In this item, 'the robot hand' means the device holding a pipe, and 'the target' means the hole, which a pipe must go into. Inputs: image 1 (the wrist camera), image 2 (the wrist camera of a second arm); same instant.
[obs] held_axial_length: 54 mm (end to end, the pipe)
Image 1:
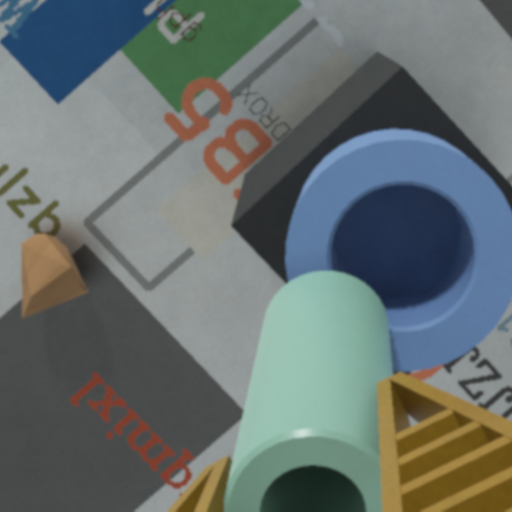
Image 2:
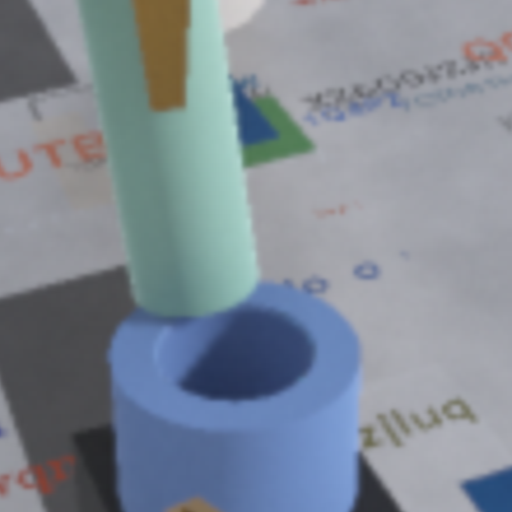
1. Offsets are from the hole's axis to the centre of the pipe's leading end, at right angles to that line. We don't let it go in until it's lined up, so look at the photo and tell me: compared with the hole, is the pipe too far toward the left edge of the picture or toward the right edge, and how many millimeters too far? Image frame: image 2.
Toward the left edge, 6 mm
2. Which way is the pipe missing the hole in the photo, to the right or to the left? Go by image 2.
It's missing it to the left.
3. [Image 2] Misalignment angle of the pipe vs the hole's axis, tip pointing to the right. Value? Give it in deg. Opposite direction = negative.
6.9
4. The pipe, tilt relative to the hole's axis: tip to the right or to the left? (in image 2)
Right
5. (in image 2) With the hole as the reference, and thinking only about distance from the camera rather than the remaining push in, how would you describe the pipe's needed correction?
Closer to the camera
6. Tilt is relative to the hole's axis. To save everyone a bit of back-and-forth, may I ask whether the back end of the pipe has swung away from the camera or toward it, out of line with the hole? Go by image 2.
Away
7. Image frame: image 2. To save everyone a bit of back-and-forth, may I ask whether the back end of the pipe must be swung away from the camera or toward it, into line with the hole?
Toward
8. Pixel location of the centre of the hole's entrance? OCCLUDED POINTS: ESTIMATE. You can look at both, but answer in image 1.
[403, 256]
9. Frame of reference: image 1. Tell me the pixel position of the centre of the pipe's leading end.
[326, 330]
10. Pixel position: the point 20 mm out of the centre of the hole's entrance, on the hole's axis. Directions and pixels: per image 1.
[410, 282]
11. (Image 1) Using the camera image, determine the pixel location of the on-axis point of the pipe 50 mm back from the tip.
[314, 496]
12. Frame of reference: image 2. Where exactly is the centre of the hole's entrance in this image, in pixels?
[235, 349]
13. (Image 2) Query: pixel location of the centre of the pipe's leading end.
[195, 283]
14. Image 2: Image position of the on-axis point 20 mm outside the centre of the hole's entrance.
[233, 234]
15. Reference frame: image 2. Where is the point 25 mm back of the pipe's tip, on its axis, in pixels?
[171, 138]
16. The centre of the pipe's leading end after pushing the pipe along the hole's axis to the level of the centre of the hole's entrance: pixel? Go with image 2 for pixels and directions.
[196, 290]
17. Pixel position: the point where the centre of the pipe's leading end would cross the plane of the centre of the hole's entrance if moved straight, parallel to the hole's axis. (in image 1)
[326, 328]
